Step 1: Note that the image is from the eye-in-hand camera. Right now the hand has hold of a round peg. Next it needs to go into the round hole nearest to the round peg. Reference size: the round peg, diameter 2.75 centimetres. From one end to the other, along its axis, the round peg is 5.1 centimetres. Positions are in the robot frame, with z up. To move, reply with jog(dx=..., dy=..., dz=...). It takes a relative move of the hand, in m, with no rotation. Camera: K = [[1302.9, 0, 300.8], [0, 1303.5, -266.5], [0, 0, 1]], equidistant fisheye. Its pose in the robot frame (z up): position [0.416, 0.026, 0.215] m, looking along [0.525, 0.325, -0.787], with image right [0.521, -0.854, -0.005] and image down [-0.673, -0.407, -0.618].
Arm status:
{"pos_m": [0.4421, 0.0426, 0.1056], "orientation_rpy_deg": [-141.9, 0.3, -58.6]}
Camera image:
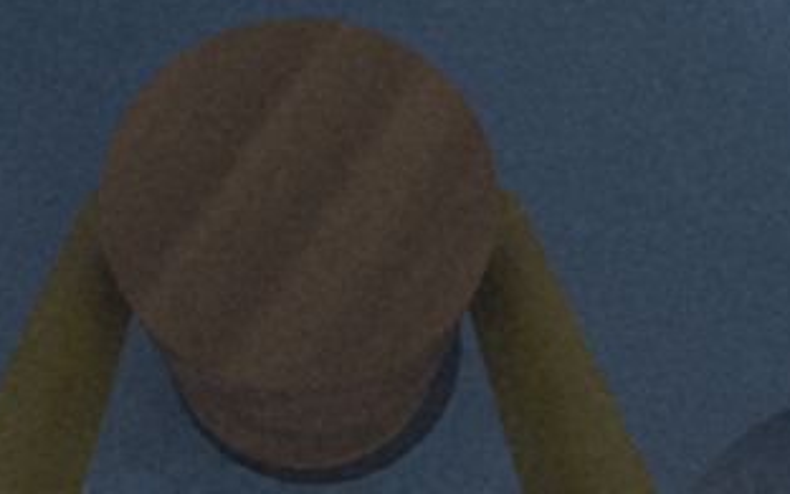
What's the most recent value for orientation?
[-141.9, 0.3, -58.6]

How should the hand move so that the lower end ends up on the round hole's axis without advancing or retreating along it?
jog(dx=0.0007, dy=-0.0007, dz=0.0000)
